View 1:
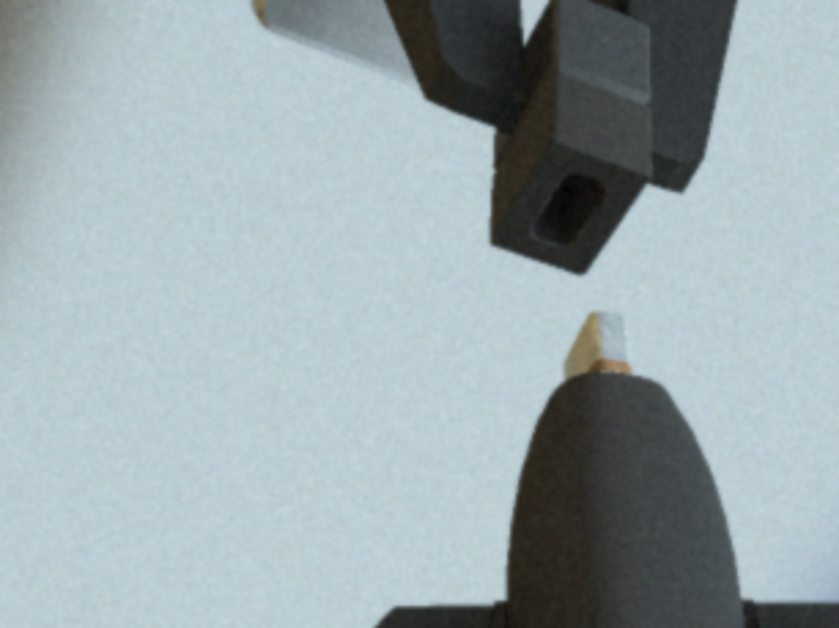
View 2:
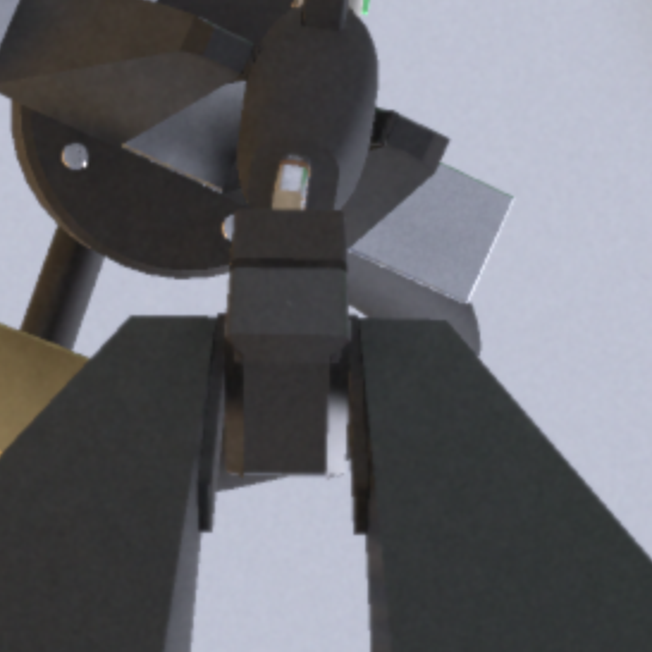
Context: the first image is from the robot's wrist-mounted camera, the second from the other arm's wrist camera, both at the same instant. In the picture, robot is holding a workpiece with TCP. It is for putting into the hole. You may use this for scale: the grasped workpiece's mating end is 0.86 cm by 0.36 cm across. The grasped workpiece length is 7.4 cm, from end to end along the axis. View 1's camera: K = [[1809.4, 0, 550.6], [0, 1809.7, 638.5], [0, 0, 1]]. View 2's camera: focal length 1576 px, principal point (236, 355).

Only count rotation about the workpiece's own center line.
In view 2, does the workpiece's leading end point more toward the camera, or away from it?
Toward

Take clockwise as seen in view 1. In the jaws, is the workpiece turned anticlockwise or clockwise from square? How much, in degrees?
21° clockwise

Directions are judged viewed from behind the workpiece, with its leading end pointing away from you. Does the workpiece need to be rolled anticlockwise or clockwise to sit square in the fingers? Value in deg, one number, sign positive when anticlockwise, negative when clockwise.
+21
